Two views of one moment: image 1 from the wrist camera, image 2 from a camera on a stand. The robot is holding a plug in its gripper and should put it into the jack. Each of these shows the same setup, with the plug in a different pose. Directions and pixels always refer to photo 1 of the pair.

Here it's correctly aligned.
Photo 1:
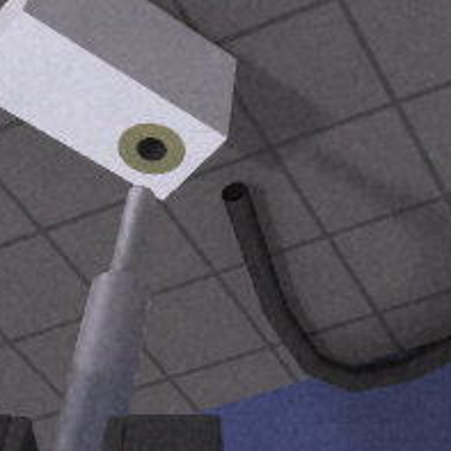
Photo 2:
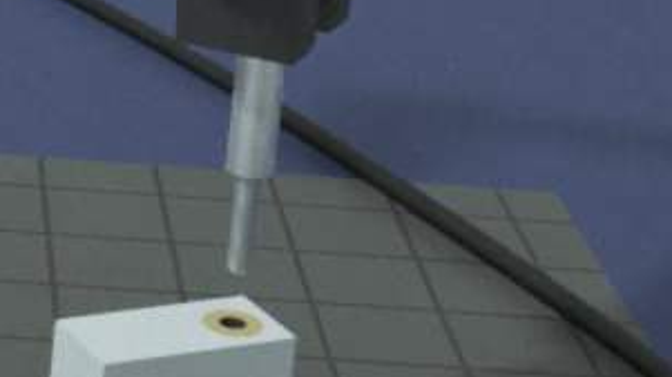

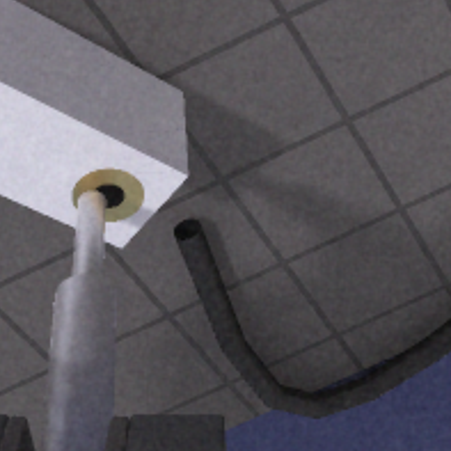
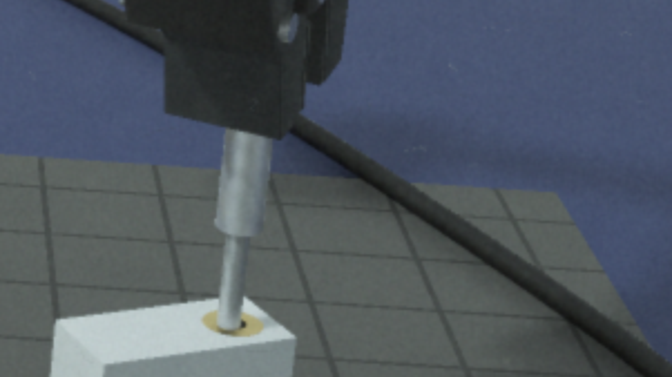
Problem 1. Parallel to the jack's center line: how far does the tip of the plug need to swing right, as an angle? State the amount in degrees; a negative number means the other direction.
0

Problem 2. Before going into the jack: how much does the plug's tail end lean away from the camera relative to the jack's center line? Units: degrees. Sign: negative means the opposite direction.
0

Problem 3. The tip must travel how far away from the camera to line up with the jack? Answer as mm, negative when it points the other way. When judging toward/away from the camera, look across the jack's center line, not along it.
0

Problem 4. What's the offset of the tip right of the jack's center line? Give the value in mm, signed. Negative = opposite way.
-2
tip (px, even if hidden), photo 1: x=92, y=198
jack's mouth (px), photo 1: x=108, y=195
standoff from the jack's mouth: 0 mm

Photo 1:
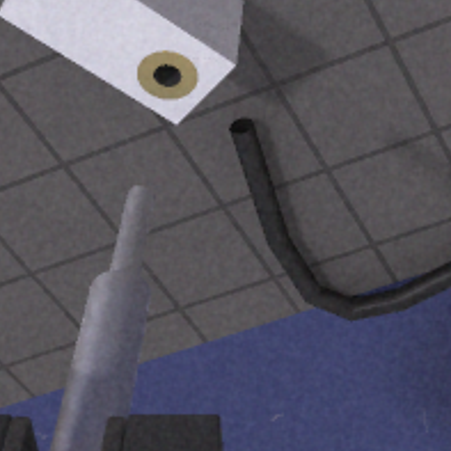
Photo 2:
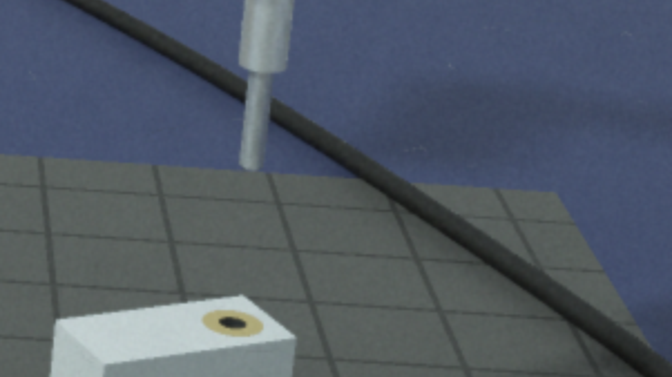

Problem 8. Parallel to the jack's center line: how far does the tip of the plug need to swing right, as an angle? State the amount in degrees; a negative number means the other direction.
0

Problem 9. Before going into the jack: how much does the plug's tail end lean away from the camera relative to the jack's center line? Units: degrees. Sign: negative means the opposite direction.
0

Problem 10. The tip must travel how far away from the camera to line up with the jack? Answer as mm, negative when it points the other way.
0

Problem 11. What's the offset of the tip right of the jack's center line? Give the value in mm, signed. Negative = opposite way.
0
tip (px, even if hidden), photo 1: x=142, y=192
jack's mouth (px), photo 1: x=167, y=75
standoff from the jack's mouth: 28 mm

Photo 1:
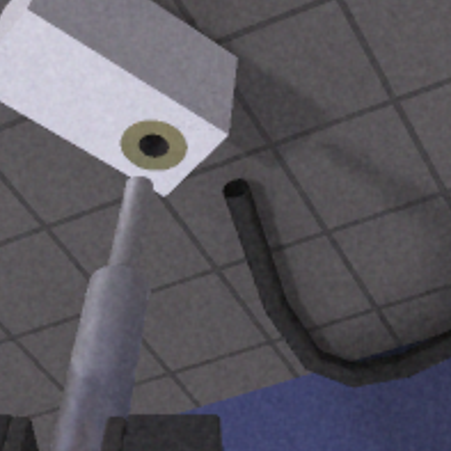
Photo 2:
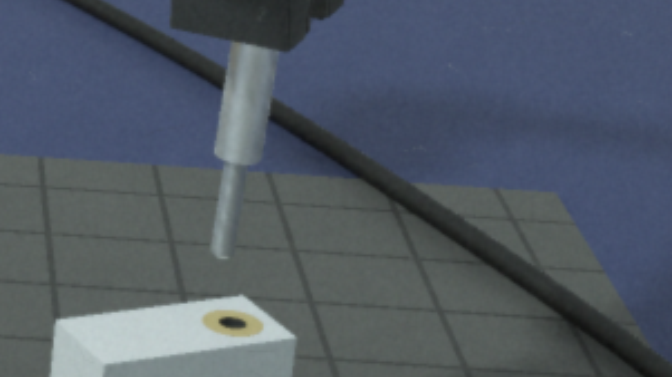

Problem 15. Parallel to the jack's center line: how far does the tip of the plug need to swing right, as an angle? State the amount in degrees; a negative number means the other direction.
1

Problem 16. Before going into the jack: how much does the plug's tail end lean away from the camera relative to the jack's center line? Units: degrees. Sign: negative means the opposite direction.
3

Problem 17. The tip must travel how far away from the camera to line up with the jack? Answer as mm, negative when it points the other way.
3

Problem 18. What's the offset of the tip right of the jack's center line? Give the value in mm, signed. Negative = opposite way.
-1
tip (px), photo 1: x=140, y=182
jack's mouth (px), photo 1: x=153, y=145
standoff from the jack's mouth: 12 mm
